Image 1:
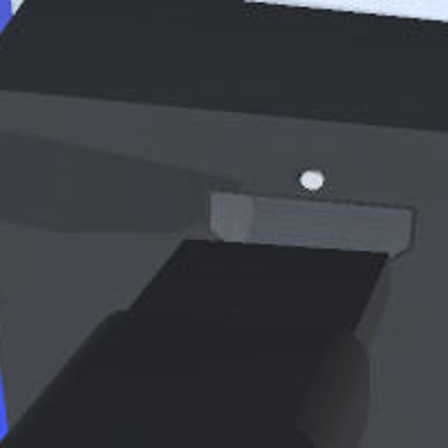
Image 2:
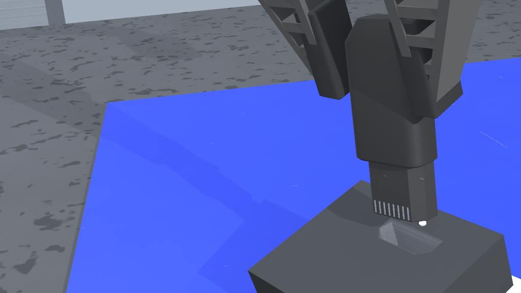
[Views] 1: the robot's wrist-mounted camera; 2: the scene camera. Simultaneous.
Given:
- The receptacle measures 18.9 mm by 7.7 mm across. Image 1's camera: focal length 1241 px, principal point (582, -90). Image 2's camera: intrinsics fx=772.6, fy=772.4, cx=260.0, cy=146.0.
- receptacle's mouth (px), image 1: (310, 231)
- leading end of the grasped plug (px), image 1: (287, 281)
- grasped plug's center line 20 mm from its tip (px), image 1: (211, 411)
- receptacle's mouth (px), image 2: (406, 237)
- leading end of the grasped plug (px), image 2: (401, 213)
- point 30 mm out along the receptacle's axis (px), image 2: (381, 147)
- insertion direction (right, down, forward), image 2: [0.30, 0.82, 0.49]
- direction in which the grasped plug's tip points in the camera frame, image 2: [0.13, 0.96, 0.26]
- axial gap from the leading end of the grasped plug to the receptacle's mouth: 0.75 cm
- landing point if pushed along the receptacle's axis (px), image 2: (407, 234)
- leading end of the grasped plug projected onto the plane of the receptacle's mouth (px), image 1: (302, 223)

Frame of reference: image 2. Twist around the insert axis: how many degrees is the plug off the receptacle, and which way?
5°, counterclockwise

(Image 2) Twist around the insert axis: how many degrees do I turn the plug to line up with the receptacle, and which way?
5°, clockwise

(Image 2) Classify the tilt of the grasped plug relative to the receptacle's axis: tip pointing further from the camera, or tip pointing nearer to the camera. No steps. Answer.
nearer

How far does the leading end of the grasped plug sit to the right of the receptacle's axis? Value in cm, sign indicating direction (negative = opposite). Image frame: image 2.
0.03

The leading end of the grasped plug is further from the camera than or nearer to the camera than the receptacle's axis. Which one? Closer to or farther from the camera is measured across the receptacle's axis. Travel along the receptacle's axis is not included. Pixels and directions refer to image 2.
further

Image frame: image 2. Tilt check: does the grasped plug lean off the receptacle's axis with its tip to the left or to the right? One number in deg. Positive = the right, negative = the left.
-10

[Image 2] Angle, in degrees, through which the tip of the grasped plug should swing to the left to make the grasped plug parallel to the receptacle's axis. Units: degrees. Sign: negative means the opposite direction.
-10

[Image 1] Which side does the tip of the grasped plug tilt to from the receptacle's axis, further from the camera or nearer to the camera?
further

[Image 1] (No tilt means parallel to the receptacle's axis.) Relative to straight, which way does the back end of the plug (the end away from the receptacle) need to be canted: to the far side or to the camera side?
Far side

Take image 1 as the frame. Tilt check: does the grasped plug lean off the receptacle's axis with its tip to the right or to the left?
right

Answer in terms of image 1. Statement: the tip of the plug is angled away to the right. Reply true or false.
true

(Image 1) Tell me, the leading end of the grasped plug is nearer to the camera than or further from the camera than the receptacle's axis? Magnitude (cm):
nearer, 0.08 cm

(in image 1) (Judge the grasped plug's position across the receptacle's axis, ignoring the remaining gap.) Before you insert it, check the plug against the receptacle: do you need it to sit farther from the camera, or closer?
Farther
